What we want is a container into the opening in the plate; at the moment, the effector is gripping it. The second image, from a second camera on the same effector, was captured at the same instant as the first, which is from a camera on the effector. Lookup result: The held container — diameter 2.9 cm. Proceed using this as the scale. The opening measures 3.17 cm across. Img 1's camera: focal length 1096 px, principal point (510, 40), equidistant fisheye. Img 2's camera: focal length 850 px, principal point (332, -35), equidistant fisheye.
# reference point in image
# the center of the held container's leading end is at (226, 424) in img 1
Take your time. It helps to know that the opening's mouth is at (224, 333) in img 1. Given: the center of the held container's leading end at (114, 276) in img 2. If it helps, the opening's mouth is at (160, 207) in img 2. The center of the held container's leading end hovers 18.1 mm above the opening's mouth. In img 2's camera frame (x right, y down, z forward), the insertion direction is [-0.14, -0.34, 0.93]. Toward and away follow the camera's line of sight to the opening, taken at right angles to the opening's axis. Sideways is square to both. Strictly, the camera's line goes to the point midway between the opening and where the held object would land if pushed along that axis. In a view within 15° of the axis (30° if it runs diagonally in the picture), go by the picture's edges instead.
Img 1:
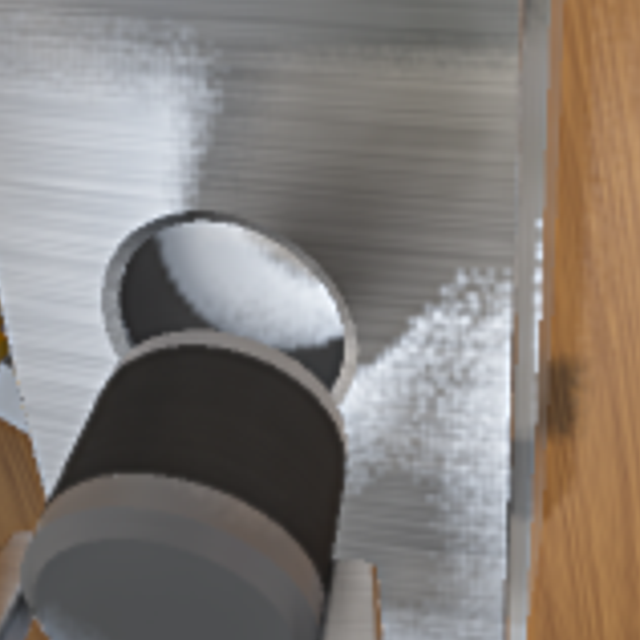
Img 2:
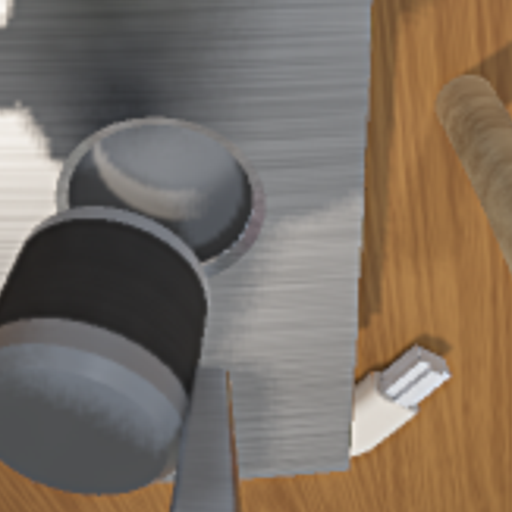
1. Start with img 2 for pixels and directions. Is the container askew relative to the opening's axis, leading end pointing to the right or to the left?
Right

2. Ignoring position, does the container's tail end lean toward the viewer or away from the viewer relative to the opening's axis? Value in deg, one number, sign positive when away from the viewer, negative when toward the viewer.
0
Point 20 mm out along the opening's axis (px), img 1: (169, 423)
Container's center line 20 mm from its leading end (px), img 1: (188, 544)
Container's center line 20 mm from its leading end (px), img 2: (86, 369)
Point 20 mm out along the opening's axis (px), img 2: (156, 285)
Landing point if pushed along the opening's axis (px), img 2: (122, 206)
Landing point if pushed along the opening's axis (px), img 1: (271, 341)
